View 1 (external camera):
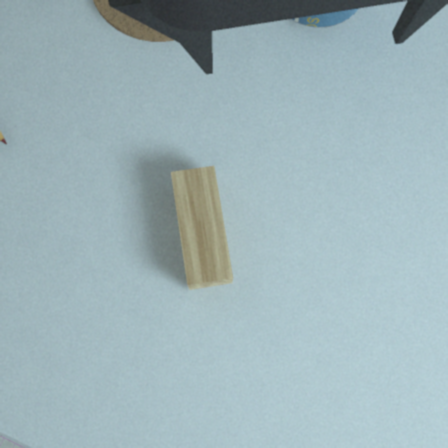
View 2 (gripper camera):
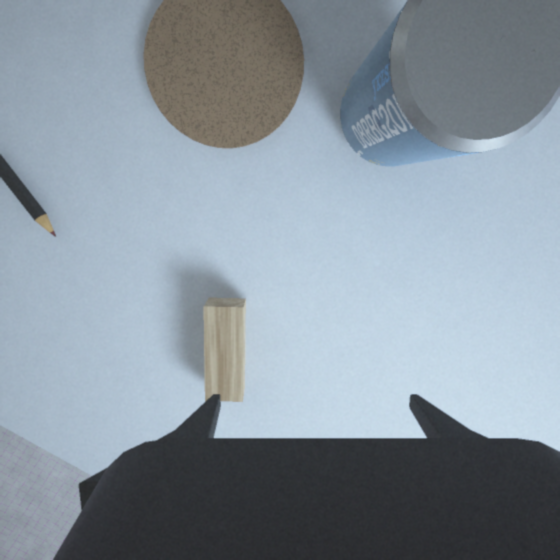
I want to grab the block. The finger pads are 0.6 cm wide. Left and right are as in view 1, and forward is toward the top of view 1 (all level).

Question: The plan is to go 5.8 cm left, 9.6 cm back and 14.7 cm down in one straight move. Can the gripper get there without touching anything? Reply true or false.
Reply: false
